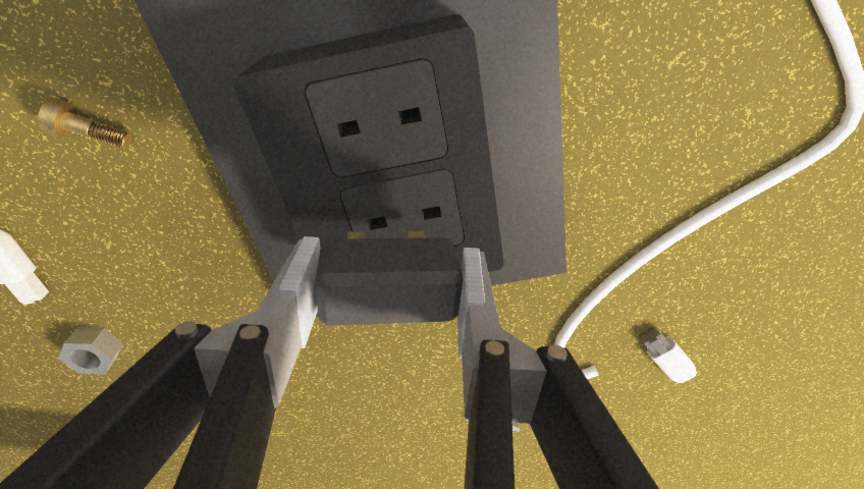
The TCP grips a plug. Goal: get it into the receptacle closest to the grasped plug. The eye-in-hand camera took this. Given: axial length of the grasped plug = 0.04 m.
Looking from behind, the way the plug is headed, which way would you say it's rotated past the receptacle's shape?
Clockwise.

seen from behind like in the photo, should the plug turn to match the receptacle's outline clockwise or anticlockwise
anticlockwise

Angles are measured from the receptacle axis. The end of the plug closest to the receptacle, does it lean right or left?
It leans left.

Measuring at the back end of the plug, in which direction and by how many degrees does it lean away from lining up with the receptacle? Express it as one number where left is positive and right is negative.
-4.5°

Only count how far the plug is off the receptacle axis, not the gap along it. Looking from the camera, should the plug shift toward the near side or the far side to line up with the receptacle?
Near side

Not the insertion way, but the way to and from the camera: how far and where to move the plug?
2.1 mm closer to the camera

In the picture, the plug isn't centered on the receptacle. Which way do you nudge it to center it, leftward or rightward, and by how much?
Rightward, 6.7 mm

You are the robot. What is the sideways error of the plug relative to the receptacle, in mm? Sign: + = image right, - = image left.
-6.7 mm
